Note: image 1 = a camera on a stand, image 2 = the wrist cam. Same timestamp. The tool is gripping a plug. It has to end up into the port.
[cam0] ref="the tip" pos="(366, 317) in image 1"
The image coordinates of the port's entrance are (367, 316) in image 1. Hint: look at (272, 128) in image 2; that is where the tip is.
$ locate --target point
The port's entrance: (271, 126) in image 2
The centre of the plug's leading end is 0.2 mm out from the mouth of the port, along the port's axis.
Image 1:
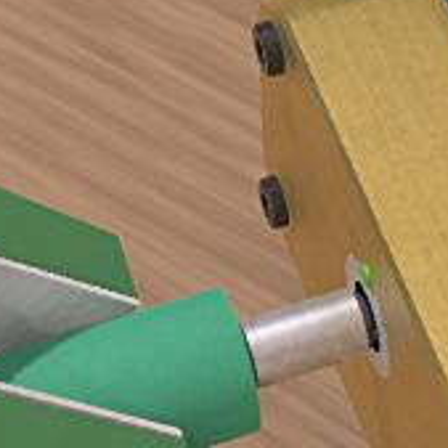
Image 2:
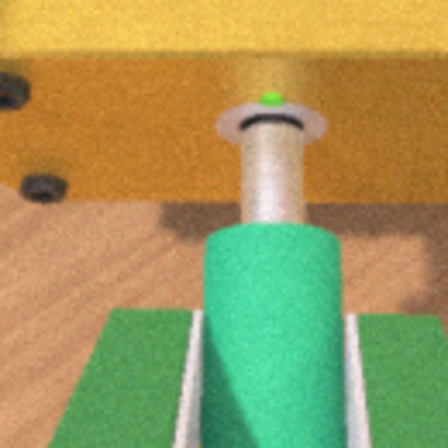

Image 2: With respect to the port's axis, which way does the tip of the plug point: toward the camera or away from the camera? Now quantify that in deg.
0°
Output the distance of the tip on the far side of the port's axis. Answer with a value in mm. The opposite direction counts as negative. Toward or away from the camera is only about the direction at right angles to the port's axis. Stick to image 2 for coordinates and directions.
0.0
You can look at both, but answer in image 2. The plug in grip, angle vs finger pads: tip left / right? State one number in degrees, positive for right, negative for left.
-1
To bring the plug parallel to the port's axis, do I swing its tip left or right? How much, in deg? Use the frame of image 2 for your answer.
0°
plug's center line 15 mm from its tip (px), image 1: (189, 373)
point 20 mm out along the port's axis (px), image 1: (131, 391)
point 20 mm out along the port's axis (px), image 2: (271, 351)
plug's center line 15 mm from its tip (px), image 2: (272, 292)
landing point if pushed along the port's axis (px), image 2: (272, 126)
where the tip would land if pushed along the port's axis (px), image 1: (368, 317)
